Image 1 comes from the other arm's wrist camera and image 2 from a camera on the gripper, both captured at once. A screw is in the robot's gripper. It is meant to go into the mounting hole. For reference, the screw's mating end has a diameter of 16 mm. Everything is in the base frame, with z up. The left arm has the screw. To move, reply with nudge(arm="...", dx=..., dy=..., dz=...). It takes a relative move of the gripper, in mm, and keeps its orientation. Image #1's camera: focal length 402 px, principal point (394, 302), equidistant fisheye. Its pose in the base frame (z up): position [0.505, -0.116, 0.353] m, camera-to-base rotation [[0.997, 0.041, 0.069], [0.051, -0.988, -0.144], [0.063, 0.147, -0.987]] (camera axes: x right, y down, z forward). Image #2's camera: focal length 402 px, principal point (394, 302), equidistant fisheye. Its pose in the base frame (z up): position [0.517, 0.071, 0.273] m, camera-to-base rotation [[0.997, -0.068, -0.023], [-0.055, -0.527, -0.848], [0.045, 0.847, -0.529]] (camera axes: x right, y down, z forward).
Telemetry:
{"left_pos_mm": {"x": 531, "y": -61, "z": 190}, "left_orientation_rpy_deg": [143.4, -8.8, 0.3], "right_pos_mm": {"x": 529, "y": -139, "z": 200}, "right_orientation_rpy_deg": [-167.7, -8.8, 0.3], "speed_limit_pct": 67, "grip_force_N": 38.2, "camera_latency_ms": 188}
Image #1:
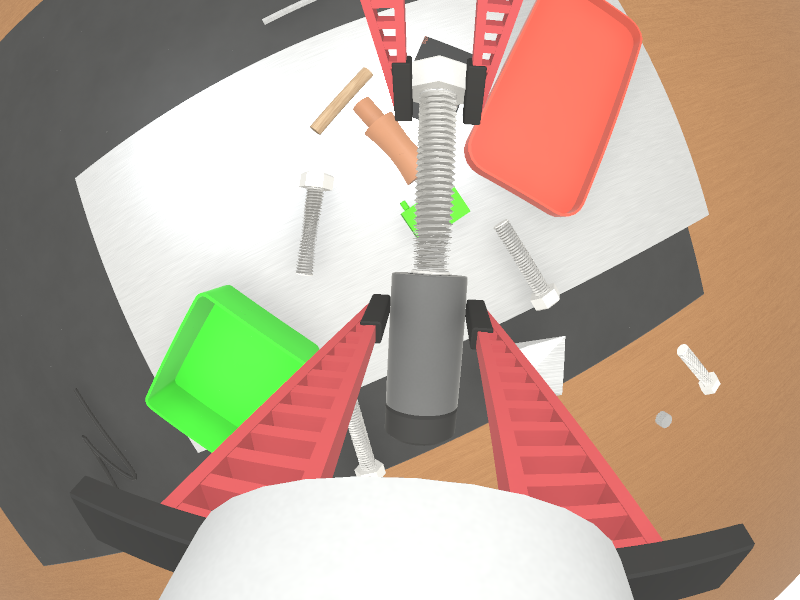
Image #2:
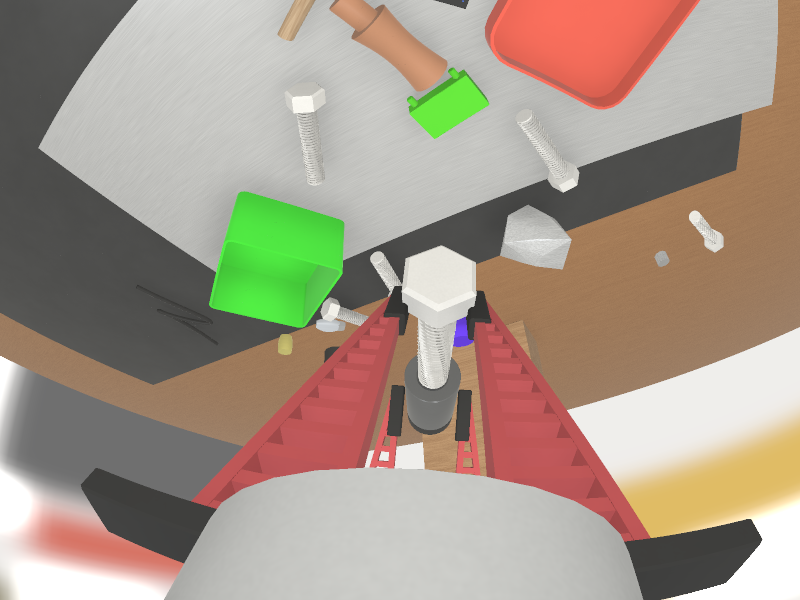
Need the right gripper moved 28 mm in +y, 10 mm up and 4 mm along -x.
nudge(arm="right", dx=-4, dy=28, dz=10)
